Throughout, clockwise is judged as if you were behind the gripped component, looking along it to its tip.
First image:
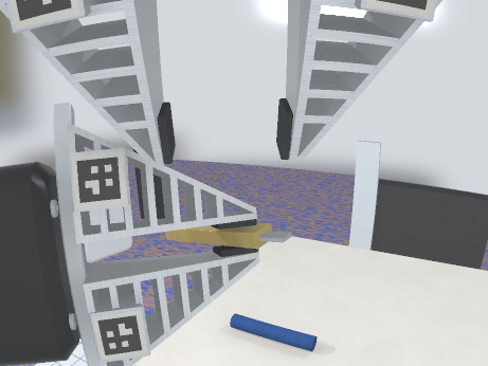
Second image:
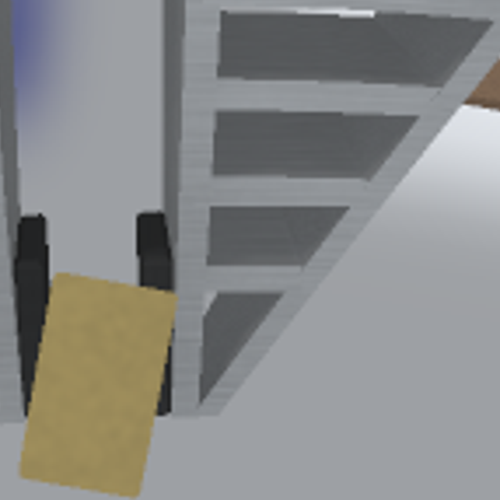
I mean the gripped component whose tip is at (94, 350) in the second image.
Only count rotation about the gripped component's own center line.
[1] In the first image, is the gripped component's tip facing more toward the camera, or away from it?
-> Toward
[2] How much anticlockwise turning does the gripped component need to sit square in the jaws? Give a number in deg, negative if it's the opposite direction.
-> +12
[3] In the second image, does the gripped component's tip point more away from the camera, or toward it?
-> Away
